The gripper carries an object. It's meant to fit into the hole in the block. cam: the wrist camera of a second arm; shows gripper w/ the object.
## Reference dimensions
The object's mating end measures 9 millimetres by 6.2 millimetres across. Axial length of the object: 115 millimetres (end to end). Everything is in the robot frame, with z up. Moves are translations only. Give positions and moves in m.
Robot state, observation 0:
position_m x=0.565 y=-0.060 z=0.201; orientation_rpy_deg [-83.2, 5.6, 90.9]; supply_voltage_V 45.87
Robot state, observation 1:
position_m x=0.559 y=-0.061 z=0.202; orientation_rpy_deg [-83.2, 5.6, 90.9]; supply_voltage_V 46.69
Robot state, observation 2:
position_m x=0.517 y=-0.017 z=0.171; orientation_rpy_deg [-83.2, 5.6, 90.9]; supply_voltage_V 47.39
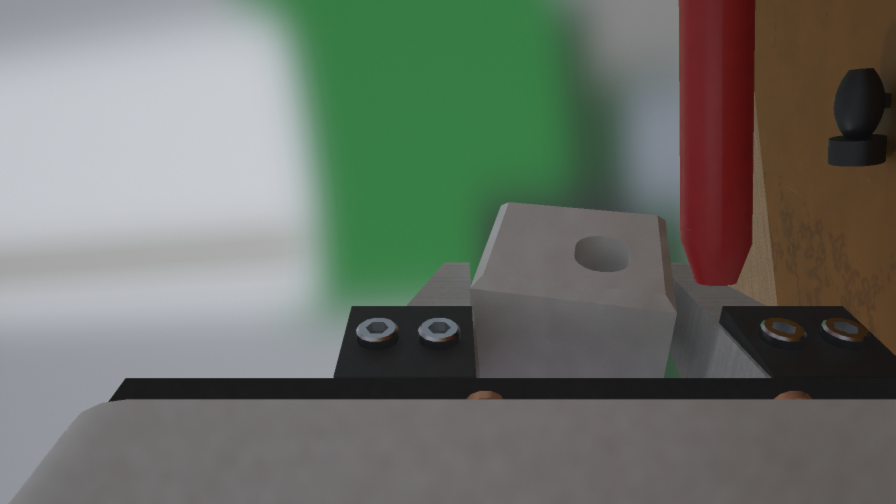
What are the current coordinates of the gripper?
x=0.517 y=-0.017 z=0.171

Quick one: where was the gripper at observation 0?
x=0.565 y=-0.060 z=0.201
